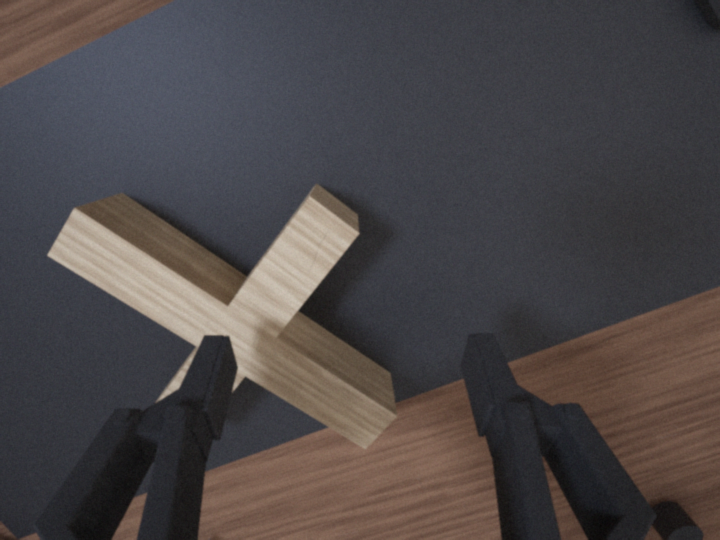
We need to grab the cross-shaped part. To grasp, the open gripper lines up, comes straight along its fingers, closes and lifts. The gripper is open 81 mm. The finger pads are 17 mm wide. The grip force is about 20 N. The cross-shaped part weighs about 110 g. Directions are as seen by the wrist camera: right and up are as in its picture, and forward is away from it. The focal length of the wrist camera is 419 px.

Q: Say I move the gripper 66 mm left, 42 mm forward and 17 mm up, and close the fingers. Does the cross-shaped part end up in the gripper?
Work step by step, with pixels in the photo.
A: Open fingertips: (116, 296) and (296, 295)
Their height above the table: 6 mm
Way in: a finger hits the cross-shaped part at (296, 363).
Answer: No

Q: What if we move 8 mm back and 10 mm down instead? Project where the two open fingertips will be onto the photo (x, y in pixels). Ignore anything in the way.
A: (226, 387) and (470, 385)

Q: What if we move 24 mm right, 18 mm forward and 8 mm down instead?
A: (308, 364) and (512, 362)
